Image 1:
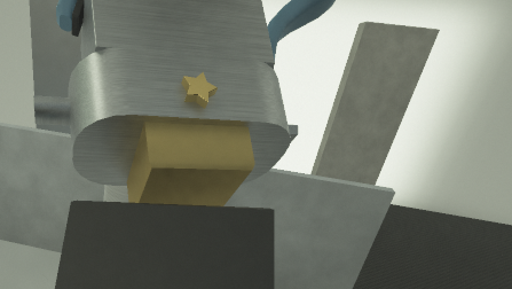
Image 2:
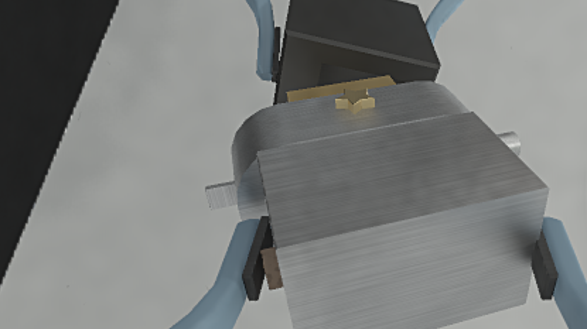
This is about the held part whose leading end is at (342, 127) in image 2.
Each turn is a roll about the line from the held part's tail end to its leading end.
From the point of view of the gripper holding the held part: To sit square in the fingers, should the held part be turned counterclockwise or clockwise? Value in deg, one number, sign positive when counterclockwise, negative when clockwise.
-1

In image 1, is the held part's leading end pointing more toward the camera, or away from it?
toward
